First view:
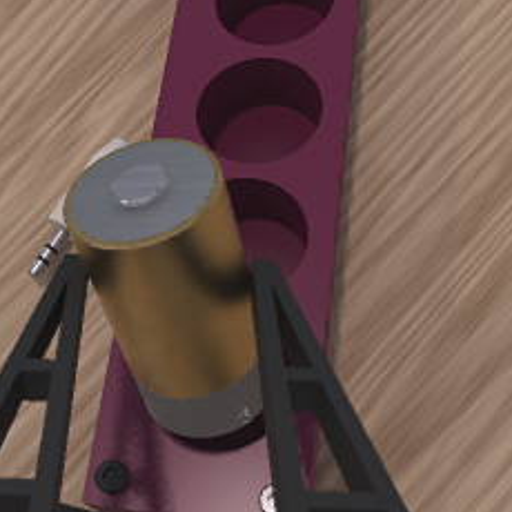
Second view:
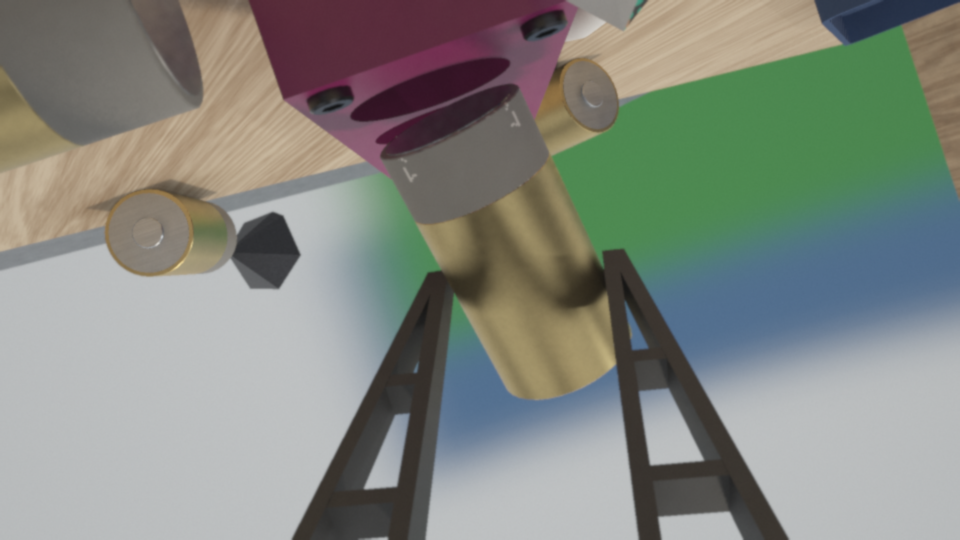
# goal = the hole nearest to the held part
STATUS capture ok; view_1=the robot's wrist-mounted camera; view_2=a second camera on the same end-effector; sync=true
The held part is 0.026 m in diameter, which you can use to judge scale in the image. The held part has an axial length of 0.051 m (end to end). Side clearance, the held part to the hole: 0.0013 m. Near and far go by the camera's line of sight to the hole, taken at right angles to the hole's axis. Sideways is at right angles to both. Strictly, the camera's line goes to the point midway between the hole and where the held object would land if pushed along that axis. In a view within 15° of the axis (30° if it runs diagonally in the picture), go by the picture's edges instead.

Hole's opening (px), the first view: (220,380)
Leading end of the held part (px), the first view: (209,382)
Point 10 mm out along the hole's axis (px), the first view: (213,365)
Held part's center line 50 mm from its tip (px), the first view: (140,188)
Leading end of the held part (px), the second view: (447,119)
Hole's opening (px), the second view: (430,91)
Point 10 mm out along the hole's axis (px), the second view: (450,147)
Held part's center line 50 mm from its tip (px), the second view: (567,356)
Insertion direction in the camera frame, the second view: [-0.33, -0.94, -0.02]
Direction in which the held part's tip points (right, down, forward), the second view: [-0.44, -0.83, -0.36]
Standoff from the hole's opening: 5.7 mm
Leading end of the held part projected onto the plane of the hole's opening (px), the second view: (436,86)
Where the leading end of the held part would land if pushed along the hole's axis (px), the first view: (212,390)

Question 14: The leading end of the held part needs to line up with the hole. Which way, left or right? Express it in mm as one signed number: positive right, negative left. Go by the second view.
-1.1

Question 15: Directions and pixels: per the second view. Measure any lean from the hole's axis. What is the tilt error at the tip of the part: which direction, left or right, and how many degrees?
Left, 8°

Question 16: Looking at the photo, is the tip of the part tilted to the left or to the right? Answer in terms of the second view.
To the left.

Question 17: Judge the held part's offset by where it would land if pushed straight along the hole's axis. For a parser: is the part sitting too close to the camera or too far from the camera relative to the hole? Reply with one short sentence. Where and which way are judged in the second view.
It is too close to the camera.

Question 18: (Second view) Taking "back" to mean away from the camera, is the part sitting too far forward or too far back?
too far forward

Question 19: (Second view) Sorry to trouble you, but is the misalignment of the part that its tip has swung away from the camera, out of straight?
No
